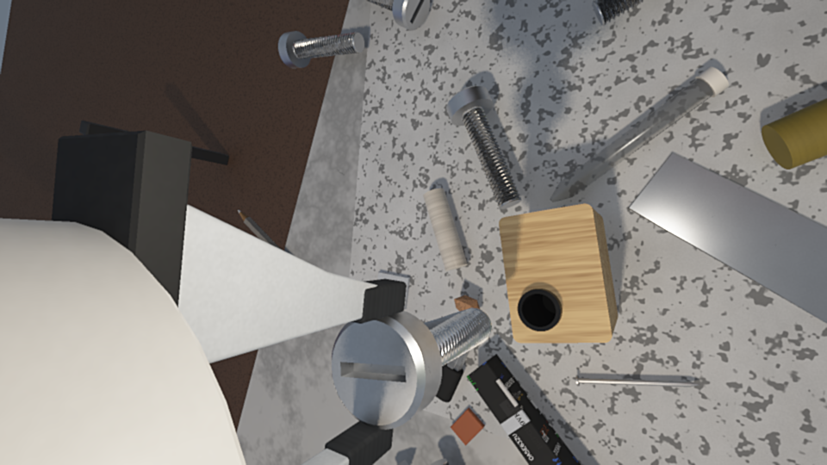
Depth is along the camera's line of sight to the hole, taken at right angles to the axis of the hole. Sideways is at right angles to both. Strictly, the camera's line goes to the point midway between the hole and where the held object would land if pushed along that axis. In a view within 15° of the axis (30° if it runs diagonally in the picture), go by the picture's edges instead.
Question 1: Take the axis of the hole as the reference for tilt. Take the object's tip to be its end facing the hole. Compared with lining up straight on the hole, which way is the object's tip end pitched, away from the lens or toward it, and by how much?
Away from the lens, 2°
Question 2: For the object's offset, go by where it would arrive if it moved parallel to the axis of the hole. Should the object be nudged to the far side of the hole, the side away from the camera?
No
